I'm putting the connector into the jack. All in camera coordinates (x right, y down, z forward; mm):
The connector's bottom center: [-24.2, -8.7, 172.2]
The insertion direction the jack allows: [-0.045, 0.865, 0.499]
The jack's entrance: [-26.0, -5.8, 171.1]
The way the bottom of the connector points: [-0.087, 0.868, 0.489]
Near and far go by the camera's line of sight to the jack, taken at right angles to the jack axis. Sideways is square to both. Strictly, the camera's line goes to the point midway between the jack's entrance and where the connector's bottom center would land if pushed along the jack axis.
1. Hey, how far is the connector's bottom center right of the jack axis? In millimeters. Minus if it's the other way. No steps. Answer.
2.1

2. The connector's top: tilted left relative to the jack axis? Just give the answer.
No

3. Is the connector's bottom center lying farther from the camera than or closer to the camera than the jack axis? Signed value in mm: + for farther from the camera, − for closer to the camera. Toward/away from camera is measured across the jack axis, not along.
2.2
